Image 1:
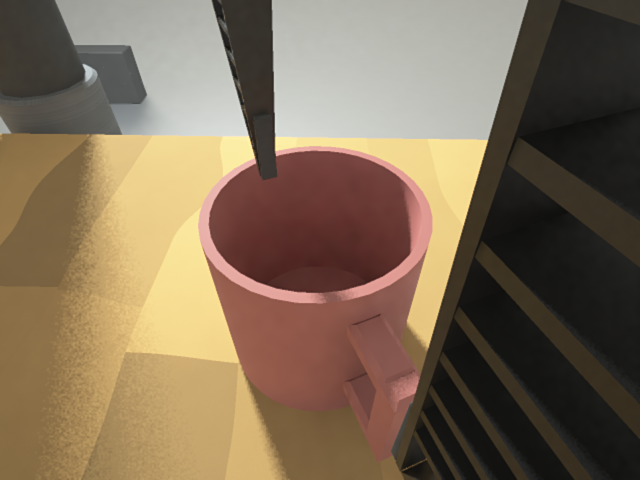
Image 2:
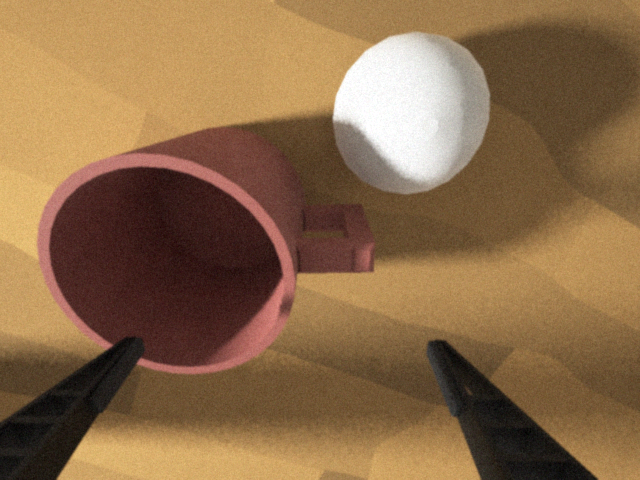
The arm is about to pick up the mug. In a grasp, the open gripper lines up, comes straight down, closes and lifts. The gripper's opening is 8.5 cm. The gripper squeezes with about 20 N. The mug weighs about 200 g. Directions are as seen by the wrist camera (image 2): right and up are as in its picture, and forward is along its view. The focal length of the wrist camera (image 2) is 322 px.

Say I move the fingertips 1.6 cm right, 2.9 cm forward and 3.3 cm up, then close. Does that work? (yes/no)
yes

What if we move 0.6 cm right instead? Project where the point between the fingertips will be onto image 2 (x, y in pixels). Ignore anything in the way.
(307, 344)

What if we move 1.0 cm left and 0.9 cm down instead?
(251, 374)
